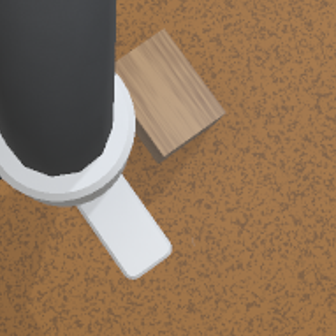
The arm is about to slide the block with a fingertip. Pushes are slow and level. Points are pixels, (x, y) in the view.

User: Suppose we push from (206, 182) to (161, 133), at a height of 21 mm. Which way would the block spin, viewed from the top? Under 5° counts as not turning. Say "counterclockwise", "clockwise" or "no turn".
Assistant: clockwise
